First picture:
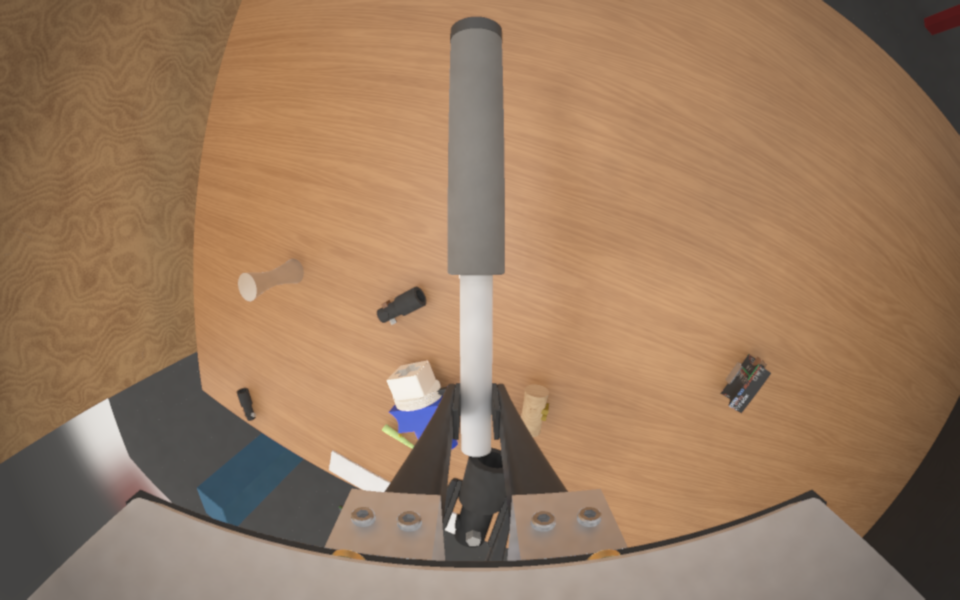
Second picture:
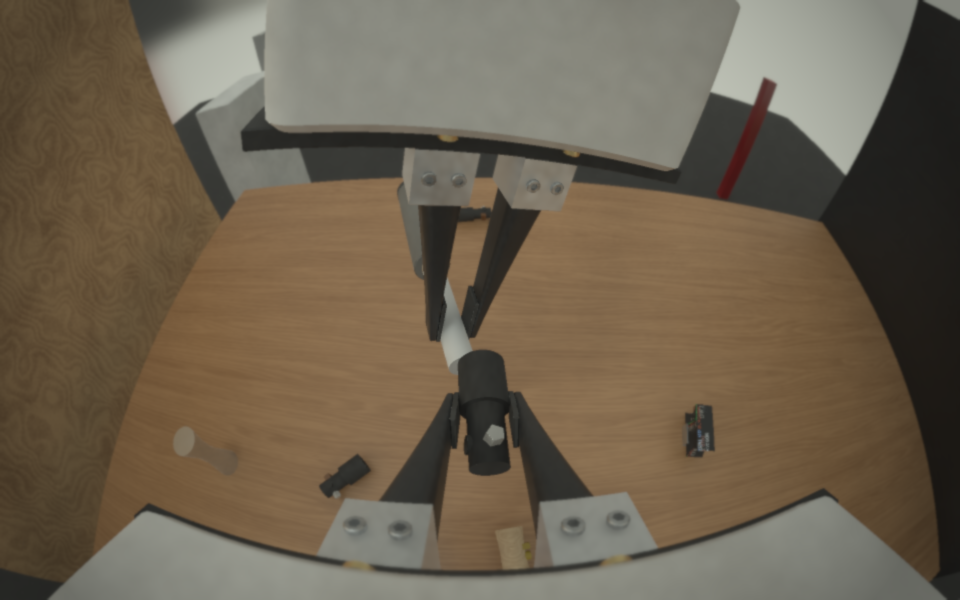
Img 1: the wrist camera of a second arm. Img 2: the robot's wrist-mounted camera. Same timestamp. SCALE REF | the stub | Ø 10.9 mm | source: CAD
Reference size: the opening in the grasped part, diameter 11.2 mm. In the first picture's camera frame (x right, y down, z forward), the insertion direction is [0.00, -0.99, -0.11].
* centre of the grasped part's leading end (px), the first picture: [492, 459]
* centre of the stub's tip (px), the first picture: [476, 449]
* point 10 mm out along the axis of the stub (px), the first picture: [476, 471]
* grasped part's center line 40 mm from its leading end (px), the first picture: [470, 533]
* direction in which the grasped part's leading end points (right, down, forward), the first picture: [0.21, -0.97, -0.14]
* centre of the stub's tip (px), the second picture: [462, 366]
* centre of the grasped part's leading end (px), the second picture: [480, 363]
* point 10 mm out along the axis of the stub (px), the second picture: [469, 387]
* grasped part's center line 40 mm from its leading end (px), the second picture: [489, 463]
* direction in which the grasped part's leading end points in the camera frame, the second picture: [-0.06, -0.68, 0.73]
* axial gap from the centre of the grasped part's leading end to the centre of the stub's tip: 2 mm
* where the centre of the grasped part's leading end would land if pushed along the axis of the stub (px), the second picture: [479, 358]
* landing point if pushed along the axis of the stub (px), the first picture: [492, 453]

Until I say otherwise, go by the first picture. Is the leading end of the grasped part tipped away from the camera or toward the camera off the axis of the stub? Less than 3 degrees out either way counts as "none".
none

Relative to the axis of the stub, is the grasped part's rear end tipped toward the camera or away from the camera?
away

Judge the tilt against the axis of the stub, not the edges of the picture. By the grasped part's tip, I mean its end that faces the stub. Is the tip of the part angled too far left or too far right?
Too far right

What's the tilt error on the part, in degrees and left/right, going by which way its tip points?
12° right

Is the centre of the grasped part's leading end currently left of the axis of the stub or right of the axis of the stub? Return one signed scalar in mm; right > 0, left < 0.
6

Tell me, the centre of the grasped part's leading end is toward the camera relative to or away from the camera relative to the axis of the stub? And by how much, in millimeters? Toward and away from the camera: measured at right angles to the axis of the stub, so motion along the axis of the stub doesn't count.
toward, 3 mm

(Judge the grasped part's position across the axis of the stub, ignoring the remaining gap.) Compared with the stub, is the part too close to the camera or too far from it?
Too close

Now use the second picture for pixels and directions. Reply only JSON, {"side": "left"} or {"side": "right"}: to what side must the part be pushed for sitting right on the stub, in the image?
{"side": "left"}
